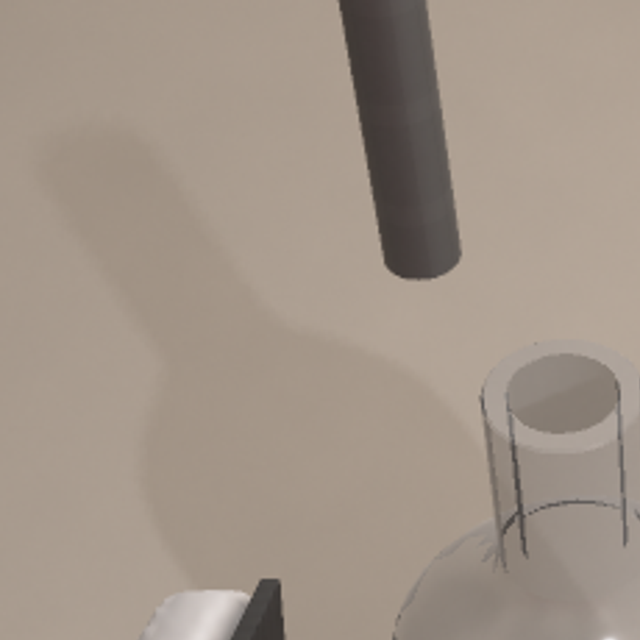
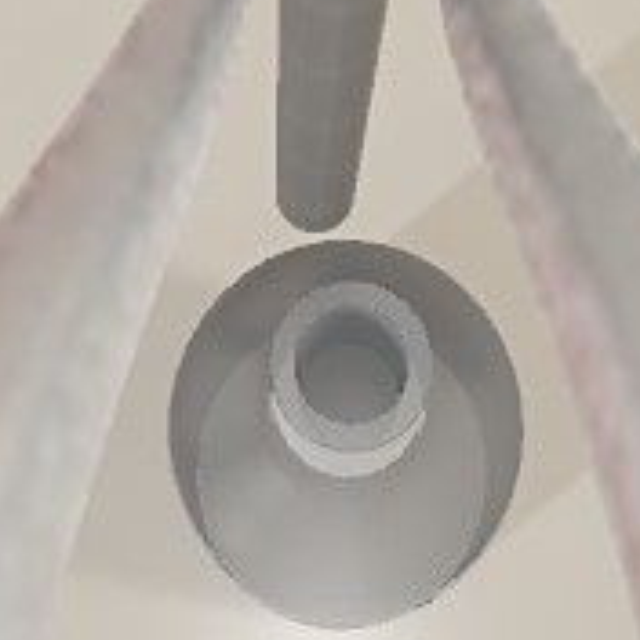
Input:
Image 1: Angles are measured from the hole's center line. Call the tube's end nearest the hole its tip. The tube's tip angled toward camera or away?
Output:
toward

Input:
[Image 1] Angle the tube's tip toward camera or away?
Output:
away

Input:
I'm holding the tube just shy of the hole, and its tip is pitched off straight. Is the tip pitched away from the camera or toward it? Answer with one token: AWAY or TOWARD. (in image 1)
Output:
TOWARD

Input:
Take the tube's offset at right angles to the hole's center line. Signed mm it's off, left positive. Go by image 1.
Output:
16 mm

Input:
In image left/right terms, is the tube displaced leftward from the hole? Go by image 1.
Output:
Yes

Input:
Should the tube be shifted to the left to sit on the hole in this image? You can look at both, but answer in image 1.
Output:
No

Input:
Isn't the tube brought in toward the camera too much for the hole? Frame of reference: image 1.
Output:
Yes
